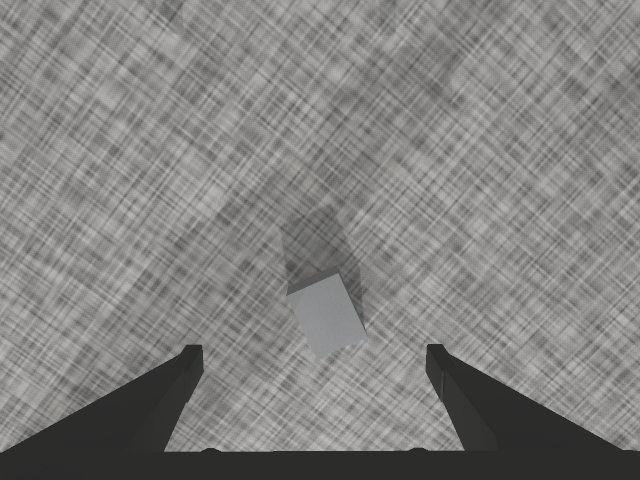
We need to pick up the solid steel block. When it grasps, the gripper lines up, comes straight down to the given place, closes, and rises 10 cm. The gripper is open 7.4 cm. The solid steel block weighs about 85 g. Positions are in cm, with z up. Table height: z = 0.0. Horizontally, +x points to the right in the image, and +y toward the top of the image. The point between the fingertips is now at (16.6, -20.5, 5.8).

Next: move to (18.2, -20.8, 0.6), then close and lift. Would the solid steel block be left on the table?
No

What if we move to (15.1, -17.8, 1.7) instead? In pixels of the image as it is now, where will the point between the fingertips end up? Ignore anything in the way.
(279, 253)

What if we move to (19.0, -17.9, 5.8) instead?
(391, 282)

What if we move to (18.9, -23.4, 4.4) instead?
(376, 411)

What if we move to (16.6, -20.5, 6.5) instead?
(314, 368)
